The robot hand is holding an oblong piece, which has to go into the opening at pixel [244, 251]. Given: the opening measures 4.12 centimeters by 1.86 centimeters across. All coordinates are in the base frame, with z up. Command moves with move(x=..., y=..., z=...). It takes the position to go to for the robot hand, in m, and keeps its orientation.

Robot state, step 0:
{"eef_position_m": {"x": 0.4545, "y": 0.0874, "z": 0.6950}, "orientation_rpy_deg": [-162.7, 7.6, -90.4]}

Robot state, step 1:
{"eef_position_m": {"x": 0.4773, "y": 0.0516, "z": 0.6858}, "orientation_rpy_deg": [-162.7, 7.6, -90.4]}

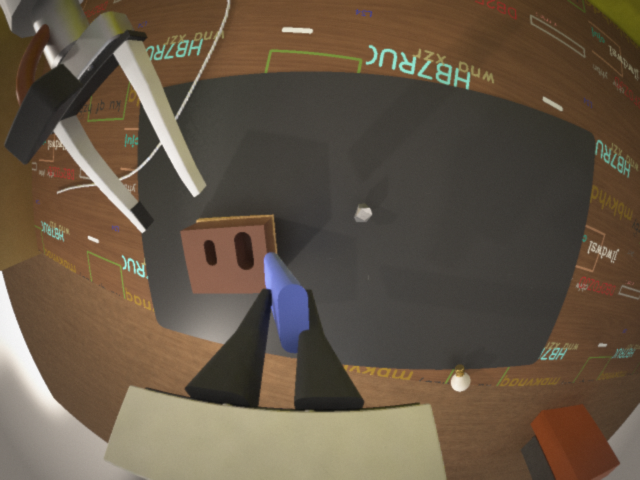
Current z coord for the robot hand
0.6858
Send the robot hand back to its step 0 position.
move(x=0.4545, y=0.0874, z=0.6950)
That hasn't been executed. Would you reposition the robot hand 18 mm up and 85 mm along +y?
move(x=0.4773, y=0.1366, z=0.7038)
